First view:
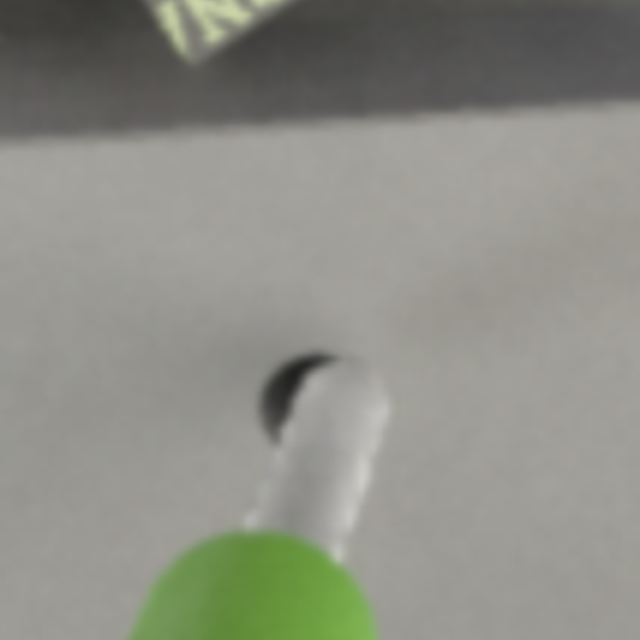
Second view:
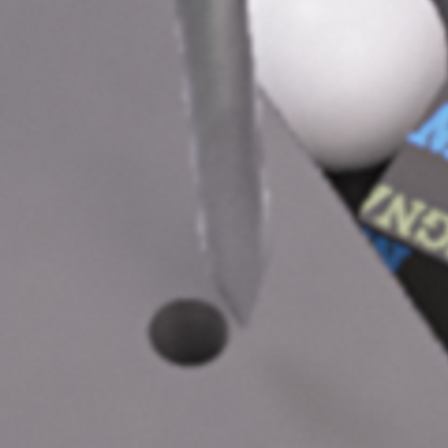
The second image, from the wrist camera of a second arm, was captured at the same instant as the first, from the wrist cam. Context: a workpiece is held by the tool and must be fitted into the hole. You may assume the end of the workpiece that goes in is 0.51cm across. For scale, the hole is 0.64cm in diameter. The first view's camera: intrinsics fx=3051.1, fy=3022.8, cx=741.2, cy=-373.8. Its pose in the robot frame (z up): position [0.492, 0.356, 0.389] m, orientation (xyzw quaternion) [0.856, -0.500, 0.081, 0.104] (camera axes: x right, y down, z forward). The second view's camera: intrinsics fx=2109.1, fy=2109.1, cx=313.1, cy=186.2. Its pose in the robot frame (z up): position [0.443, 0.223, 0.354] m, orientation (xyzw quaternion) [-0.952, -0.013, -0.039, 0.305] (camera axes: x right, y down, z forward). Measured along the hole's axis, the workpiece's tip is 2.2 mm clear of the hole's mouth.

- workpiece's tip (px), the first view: (360, 359)
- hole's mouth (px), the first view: (313, 405)
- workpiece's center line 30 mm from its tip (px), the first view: (283, 569)
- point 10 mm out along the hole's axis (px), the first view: (332, 466)
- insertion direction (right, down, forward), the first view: [-0.24, -0.10, 0.97]
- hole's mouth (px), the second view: (188, 332)
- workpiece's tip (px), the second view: (244, 325)
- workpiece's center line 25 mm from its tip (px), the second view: (219, 74)
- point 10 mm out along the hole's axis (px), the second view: (193, 261)
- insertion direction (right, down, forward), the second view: [-0.08, 0.58, 0.81]
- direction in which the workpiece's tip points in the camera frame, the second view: [0.05, 0.74, 0.67]
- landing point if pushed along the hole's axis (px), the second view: (242, 340)
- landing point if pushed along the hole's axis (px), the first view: (355, 346)
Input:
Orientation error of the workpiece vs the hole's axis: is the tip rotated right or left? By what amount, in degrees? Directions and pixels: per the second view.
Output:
right, 7.8 degrees
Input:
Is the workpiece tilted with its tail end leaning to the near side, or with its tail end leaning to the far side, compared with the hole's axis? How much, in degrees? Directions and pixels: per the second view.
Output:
far side, 11.8 degrees
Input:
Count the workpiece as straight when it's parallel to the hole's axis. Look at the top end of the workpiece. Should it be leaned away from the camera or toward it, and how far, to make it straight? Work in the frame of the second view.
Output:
Toward the camera, 11.8 degrees
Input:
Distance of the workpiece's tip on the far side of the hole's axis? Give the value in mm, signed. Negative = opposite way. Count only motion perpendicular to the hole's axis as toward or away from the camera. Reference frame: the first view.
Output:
-2.5
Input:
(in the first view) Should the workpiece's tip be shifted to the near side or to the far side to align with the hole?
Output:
far side
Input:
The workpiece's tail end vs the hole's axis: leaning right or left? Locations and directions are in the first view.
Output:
left
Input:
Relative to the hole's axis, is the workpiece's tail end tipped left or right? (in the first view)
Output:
left
